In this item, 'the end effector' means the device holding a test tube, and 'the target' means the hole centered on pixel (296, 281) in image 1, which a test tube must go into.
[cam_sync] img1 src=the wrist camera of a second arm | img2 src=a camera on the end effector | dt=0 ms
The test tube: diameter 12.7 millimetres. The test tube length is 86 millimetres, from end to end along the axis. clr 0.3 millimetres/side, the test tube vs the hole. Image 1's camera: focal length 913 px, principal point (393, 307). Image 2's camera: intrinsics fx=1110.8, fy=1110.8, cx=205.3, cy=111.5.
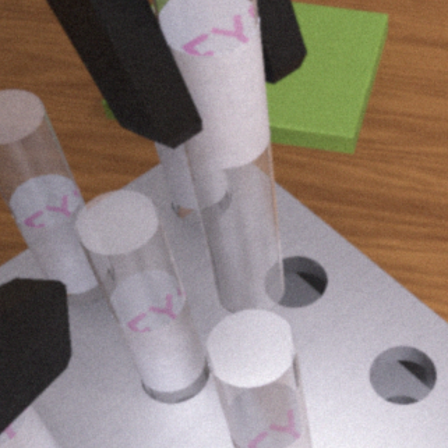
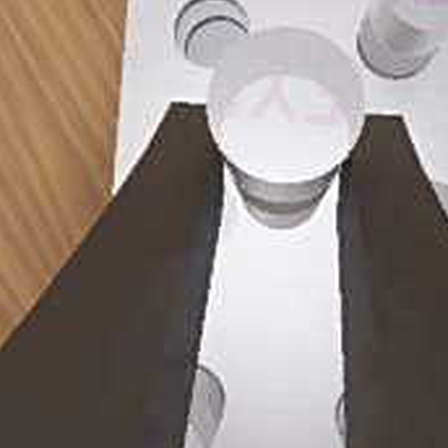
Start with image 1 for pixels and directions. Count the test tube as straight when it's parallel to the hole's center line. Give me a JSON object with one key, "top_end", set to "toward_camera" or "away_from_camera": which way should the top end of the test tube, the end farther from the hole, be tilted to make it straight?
{"top_end": "away_from_camera"}
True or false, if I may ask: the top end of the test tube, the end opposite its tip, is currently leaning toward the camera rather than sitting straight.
True
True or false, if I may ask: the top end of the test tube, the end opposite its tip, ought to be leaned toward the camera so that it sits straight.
False
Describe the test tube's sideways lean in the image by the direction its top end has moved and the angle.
Right, 2°
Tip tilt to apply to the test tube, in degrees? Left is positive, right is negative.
-2°
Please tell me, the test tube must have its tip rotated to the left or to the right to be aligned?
To the right.
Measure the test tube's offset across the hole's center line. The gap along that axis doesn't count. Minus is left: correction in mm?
9.1 mm
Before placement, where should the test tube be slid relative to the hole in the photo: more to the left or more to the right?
It should be slid more to the right.
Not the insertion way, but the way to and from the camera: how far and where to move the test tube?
11.2 mm farther from the camera
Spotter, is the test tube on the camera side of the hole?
Yes
